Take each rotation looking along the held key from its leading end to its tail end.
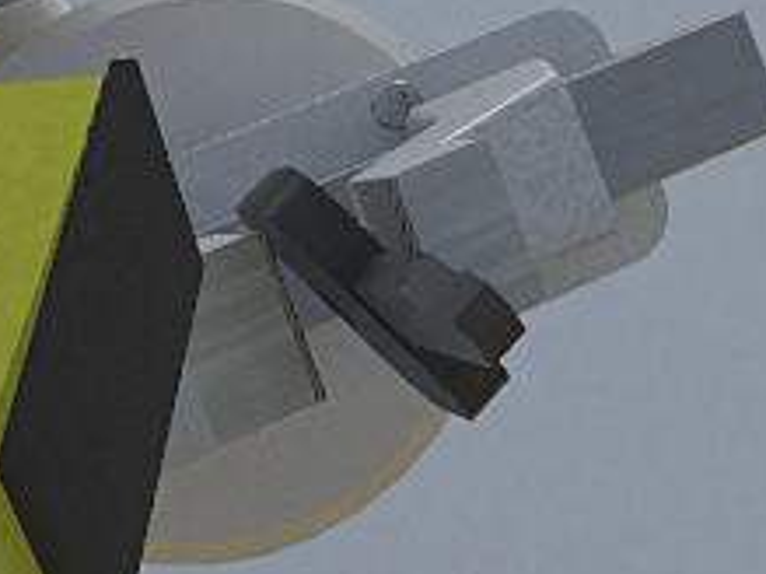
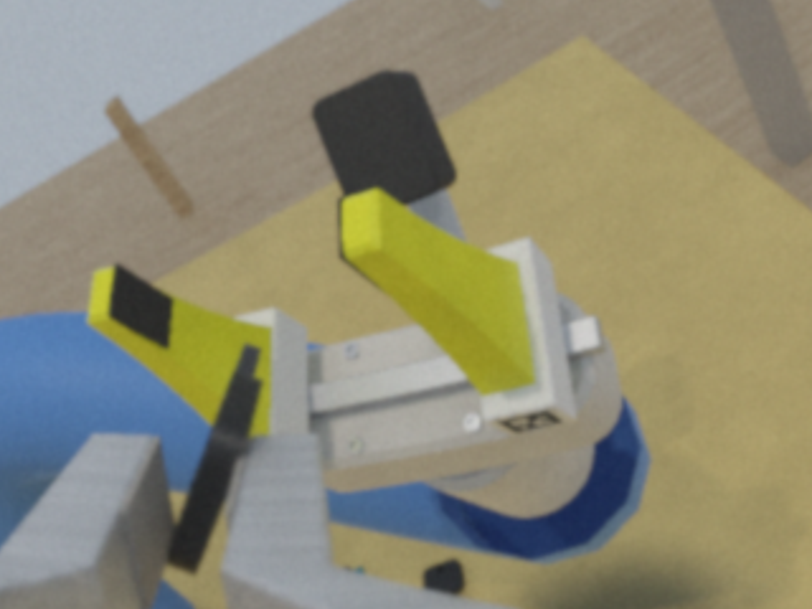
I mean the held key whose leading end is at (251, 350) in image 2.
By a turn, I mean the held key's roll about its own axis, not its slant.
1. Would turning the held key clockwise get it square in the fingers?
Yes
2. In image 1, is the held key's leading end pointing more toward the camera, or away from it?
Toward
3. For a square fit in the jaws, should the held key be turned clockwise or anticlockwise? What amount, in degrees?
25 deg clockwise
